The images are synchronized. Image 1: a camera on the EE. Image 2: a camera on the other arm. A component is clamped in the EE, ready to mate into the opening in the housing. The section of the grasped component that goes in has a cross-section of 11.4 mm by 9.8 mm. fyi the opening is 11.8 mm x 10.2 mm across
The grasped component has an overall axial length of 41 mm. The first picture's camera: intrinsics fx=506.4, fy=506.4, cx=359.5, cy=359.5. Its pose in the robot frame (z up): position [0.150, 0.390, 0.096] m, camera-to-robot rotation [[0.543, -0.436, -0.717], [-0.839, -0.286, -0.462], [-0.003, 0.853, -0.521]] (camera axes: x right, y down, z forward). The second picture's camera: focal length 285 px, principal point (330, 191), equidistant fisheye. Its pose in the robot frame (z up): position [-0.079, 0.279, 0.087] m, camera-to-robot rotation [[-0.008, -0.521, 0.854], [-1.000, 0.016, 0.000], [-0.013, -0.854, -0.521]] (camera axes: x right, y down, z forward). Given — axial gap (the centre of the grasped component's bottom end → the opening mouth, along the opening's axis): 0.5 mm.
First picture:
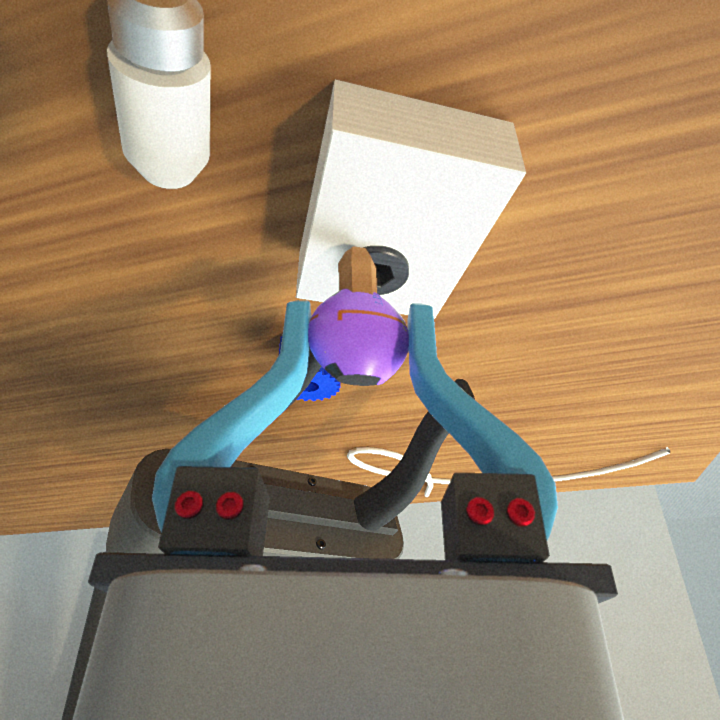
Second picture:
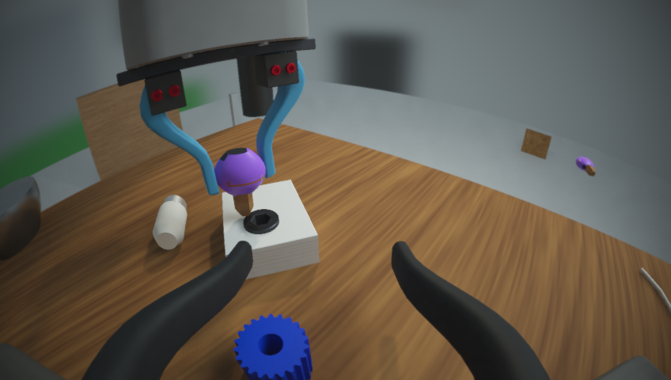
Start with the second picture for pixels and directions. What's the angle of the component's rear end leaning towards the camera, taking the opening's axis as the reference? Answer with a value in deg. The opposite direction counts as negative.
+5
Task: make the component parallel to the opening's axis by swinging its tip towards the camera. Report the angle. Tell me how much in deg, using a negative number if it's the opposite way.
+5
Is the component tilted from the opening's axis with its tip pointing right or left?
left
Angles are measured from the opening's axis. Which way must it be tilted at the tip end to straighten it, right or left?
right
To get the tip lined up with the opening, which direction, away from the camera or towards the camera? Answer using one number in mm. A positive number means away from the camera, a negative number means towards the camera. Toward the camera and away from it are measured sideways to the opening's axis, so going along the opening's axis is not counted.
-9
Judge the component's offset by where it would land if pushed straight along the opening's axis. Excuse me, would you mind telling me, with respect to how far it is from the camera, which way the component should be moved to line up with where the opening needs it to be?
Nearer the camera
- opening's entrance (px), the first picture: (376, 275)
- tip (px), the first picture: (356, 253)
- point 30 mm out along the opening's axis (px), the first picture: (377, 356)
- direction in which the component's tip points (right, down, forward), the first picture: [-0.03, -0.90, 0.44]
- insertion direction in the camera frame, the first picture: [0.00, -0.85, 0.52]
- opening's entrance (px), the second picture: (260, 219)
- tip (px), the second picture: (245, 212)
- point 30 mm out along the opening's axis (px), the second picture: (252, 172)
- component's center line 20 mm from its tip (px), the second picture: (241, 185)
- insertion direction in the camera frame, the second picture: [0.01, 0.85, 0.52]
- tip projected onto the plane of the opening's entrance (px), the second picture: (245, 213)
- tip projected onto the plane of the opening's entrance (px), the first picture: (356, 252)
